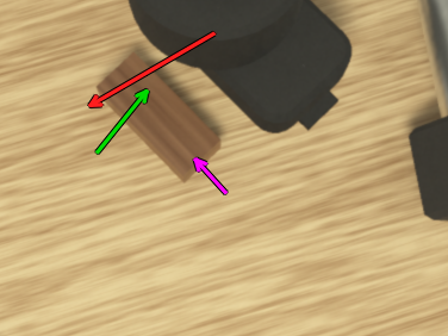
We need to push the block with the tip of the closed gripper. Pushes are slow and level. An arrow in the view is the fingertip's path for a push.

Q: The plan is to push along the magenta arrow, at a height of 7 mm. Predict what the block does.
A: It slides along with almost no turn.
